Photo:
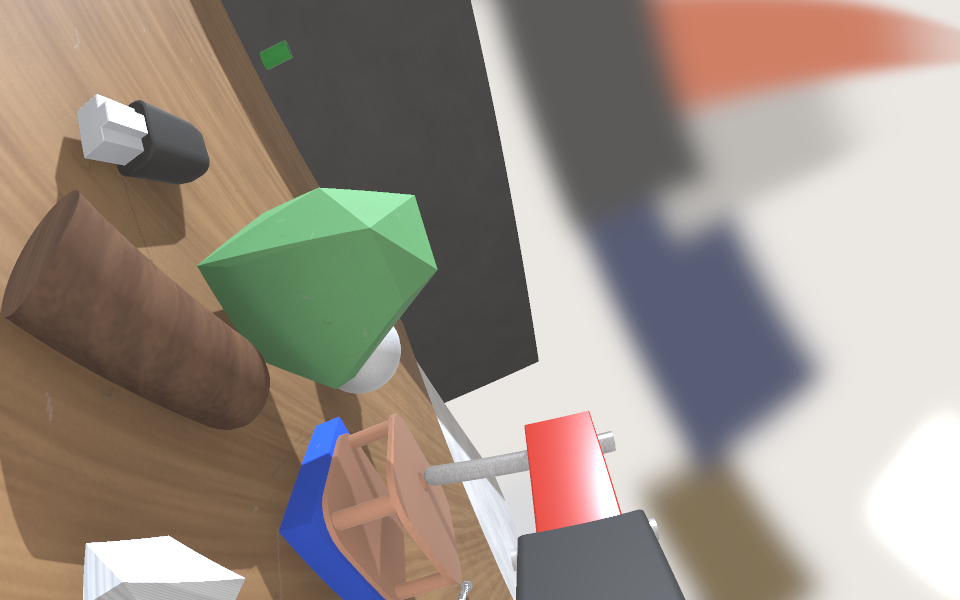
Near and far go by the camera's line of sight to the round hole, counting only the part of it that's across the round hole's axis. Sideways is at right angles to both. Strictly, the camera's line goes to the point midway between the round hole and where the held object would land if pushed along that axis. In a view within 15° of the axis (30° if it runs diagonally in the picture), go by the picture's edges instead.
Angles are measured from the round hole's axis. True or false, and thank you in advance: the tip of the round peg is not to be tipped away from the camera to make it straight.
True

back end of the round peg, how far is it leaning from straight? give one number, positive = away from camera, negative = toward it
-7°

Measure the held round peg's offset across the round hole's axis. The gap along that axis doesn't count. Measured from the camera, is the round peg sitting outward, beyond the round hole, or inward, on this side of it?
Outward

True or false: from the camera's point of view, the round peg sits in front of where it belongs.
False

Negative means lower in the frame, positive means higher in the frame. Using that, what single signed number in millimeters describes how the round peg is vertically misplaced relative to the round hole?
+1.5 mm

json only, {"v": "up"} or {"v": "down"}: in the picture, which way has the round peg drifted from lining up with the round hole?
{"v": "up"}

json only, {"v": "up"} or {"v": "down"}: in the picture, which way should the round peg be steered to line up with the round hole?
{"v": "down"}

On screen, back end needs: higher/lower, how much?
Higher, 13°
